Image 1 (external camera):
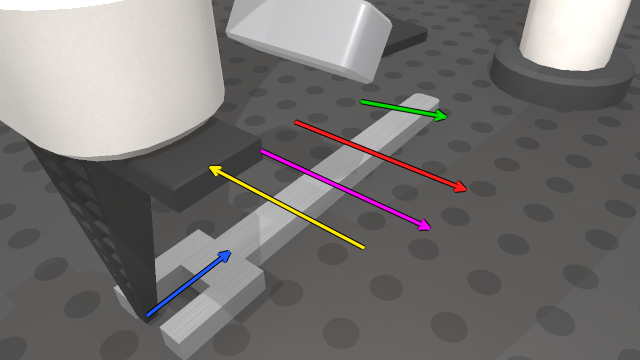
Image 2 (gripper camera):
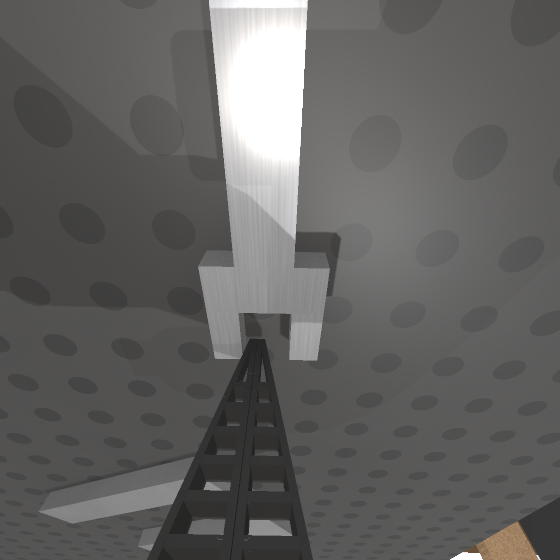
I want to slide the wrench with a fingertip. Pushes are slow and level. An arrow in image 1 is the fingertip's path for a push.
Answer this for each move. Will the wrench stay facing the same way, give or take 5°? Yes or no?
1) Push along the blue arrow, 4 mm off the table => Yes
